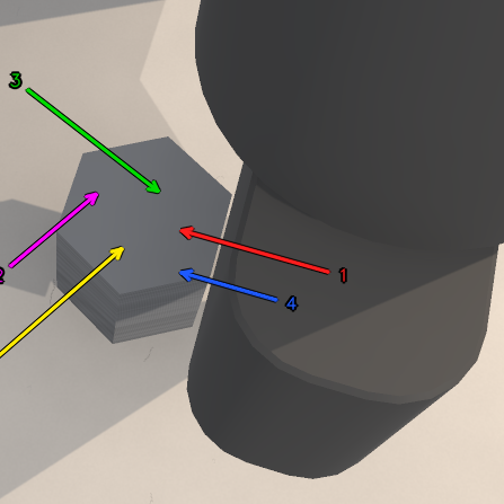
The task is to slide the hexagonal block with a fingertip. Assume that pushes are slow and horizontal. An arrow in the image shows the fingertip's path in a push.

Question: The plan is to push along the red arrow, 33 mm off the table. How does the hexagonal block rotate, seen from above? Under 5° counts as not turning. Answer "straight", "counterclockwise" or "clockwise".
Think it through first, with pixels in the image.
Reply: The push goes from [328, 271] to [182, 230].
In the image, it goes mostly left.
The center of mass is at [139, 243]. Projected to the push's height, it's at [143, 222].
The push's line passes through the center of mass.
Pushing left, through the center of mass, slides it with almost no turn.
Answer: straight
